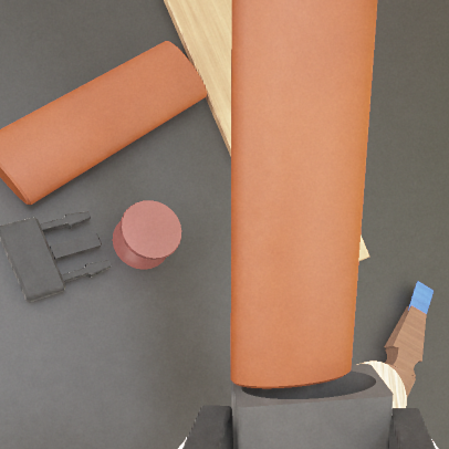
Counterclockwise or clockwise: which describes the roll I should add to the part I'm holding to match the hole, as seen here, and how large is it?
Clockwise, 8.6°.

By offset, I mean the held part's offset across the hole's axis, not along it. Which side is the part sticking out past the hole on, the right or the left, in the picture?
left

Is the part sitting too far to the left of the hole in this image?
Yes
